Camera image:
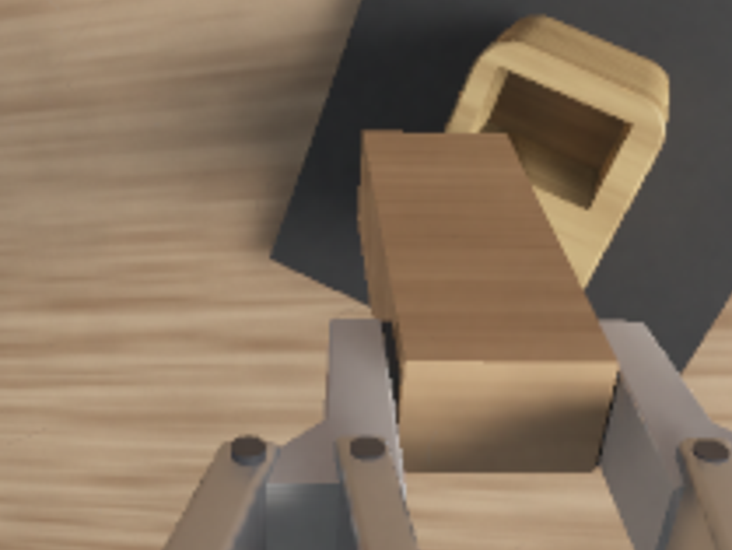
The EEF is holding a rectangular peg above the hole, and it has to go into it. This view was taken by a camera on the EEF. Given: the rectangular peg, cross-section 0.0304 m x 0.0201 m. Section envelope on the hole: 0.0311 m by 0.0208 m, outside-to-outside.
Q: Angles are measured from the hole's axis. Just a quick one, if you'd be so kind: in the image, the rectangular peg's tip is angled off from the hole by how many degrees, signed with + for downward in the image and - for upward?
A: -8°
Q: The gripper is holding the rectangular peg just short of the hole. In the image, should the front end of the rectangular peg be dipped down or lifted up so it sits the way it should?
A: down
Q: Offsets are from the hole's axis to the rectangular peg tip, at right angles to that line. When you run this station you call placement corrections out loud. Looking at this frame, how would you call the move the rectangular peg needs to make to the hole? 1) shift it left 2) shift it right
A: 2
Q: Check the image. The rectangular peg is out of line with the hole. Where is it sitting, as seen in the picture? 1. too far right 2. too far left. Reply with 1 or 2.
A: 2
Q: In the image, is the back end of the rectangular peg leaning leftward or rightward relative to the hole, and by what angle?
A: Rightward, 19°
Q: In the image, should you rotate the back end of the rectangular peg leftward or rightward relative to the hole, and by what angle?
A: Leftward, 19°
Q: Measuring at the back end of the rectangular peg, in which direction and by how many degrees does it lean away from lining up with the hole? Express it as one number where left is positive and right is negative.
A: -19°
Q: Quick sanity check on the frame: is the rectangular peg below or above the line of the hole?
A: Below
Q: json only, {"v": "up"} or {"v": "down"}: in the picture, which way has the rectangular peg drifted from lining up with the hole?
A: {"v": "down"}
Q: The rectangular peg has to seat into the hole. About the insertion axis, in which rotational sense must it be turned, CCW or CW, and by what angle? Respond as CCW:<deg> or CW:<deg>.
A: CW:17
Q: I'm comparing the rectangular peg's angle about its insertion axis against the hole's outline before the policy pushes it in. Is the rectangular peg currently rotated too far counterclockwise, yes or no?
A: Yes.
